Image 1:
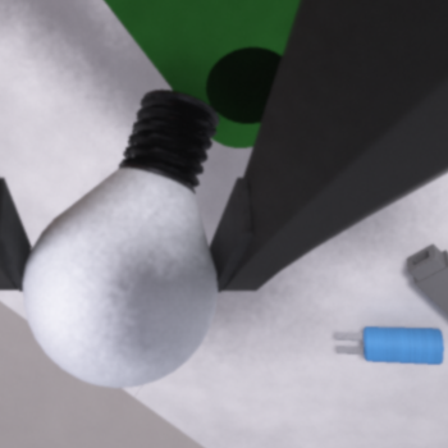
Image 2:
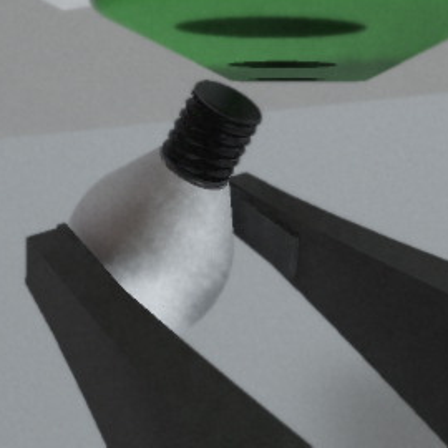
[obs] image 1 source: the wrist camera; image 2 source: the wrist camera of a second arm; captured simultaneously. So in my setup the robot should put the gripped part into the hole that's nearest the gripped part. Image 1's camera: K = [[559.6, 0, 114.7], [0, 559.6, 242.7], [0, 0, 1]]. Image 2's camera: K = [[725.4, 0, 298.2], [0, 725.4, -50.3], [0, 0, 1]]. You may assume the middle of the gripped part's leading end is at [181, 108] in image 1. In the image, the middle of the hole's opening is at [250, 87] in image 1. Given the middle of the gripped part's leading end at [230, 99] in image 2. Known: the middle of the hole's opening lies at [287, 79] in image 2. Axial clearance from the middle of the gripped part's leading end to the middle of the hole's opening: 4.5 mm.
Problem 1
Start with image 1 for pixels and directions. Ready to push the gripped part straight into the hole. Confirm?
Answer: No. Tilt the gripped part's rear end 10.3° right and 33.0° towards the camera, pivoting on its leading end. Shift the gripped part 13 mm right and 3 mm towards the camera. Then guide it straight in.
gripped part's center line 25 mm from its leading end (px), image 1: [142, 222]
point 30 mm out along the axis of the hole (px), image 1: [243, 187]
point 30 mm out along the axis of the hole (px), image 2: [286, 220]
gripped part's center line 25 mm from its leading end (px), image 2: [177, 195]
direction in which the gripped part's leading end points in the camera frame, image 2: [0.47, -0.87, -0.12]
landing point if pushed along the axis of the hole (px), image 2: [230, 78]
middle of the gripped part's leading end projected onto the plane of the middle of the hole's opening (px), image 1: [184, 95]
